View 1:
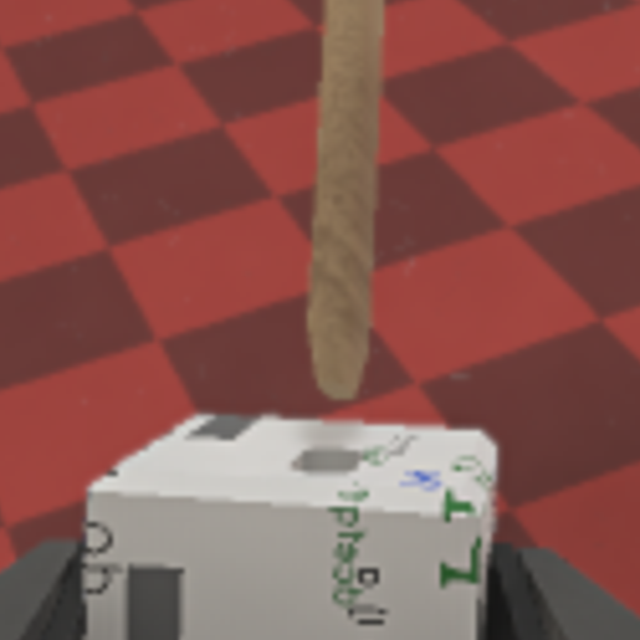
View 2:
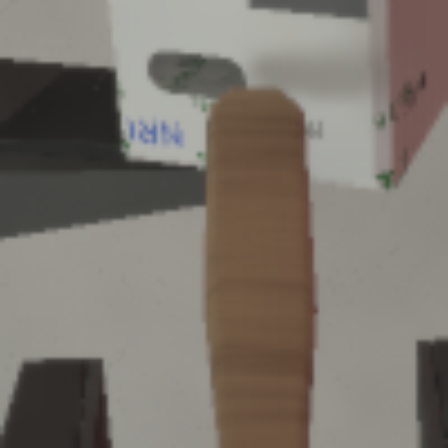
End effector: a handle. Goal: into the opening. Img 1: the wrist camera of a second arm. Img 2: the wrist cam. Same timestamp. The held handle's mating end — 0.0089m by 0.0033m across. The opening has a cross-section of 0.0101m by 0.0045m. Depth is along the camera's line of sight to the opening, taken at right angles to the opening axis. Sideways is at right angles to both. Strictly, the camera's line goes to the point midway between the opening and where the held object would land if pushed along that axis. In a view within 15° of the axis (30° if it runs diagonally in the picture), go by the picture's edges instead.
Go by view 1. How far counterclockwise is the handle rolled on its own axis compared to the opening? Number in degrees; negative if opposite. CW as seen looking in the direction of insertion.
-6
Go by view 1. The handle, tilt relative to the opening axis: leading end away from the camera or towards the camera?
towards
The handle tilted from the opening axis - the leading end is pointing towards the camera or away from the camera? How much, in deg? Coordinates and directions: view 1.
towards, 21°
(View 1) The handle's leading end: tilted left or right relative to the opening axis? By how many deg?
0°
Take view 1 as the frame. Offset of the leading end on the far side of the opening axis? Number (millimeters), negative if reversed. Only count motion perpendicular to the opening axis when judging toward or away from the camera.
7.5
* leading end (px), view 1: [336, 390]
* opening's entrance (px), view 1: [328, 460]
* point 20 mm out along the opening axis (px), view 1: [341, 167]
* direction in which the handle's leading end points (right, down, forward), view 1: [-0.04, 0.95, -0.30]
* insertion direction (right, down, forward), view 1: [-0.05, 1.00, 0.06]
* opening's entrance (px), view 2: [196, 75]
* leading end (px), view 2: [255, 96]
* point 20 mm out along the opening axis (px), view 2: [113, 178]
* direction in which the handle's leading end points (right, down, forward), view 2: [-0.01, -0.48, 0.88]
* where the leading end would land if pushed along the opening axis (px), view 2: [269, 78]
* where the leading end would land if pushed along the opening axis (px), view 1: [333, 442]
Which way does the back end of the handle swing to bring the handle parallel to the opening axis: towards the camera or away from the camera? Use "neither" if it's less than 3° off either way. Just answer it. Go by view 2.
away
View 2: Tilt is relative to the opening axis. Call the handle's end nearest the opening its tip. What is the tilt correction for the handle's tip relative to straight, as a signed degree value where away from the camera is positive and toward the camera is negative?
-15°
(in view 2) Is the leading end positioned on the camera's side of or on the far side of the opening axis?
camera's side
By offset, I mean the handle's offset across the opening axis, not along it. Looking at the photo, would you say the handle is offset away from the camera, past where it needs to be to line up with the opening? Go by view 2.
No
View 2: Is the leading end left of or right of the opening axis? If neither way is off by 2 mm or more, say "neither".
right
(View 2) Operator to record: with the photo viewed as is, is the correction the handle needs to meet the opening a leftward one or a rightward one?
Leftward
